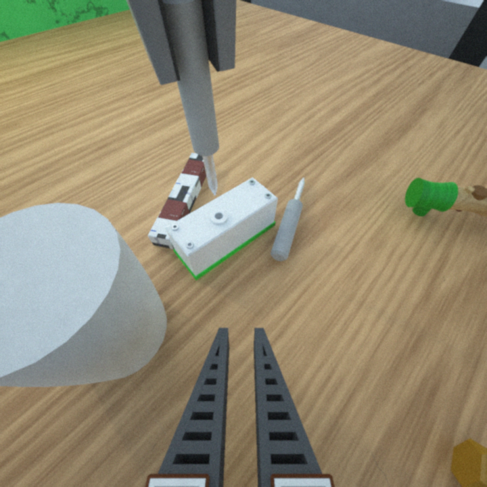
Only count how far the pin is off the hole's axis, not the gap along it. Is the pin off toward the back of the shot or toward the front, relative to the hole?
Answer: Toward the back
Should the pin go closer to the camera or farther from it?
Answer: Closer
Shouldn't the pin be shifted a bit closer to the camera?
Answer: Yes
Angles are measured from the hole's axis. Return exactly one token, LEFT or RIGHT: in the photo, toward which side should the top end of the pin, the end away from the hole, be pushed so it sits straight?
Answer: RIGHT
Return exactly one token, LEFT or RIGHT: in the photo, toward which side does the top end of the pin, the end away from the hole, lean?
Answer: LEFT
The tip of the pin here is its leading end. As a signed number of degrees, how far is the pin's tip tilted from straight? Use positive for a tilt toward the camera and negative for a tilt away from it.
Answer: -3°
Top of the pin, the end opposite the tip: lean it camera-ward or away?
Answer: Away
